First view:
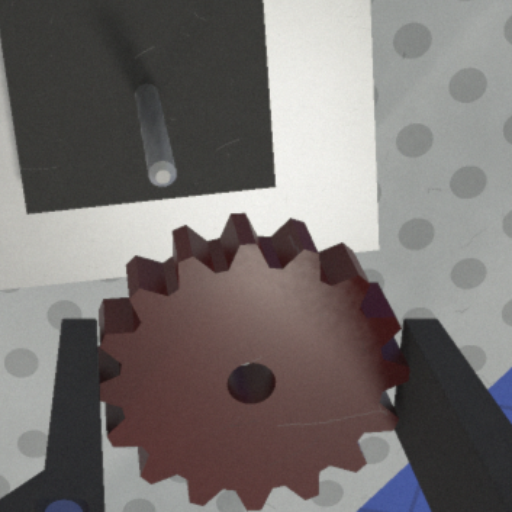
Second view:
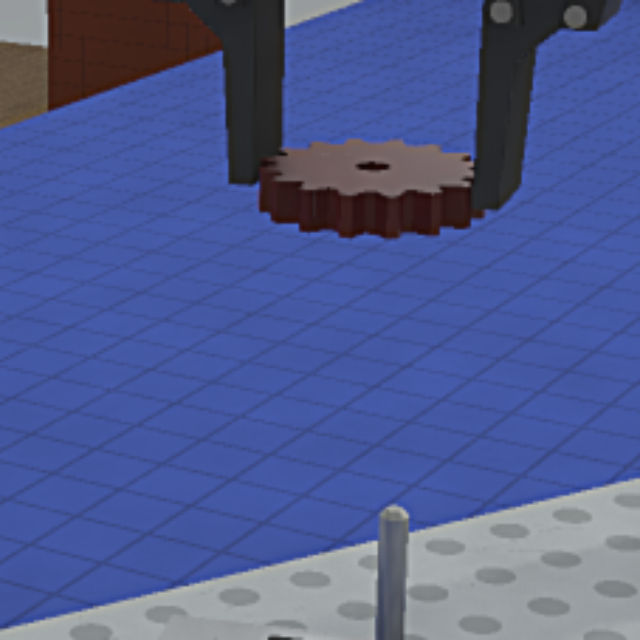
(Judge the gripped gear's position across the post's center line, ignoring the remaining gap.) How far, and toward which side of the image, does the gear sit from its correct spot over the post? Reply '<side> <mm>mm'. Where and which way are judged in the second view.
left 7.6mm
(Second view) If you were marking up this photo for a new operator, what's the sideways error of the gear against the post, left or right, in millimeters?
Left, 7.6 mm
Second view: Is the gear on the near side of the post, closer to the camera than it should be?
Yes
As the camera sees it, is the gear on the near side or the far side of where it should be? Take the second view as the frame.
the near side
